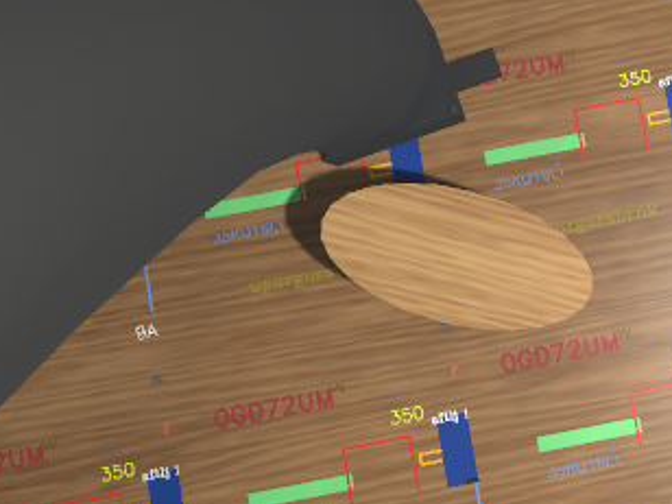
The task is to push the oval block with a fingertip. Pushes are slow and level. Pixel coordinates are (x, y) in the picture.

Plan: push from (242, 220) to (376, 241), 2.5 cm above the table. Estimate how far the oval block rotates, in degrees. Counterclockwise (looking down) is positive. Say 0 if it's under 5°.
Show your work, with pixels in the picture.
In the picture, it goes mostly right.
The center of mass is at (460, 254).
The push's line passes through the center of mass.
Pushing right, through the center of mass, slides it with almost no turn.
Answer: 0
